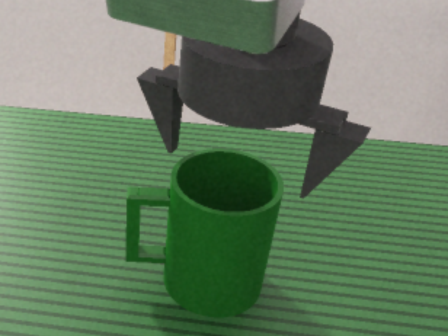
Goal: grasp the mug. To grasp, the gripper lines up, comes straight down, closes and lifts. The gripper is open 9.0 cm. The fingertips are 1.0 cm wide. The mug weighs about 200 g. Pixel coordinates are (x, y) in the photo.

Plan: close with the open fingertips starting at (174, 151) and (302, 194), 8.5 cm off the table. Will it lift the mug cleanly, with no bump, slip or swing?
Yes
